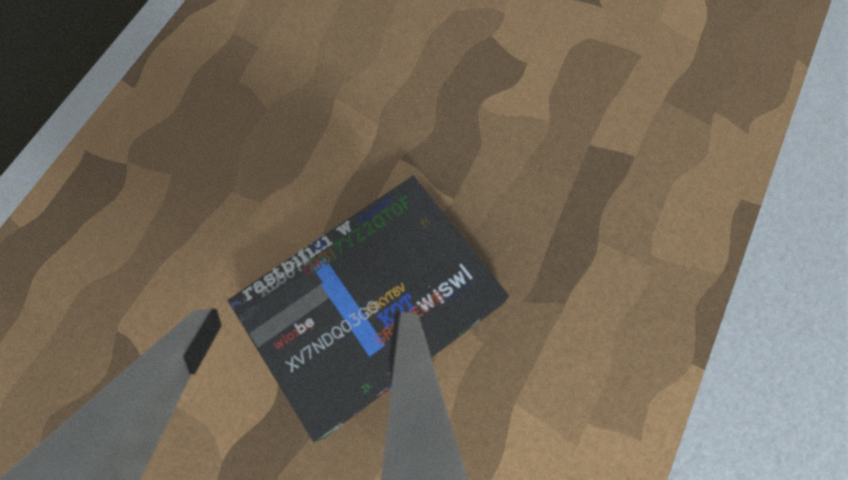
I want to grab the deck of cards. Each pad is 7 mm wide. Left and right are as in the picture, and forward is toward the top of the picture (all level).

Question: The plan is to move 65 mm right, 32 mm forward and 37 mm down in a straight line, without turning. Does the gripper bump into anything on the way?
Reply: No.
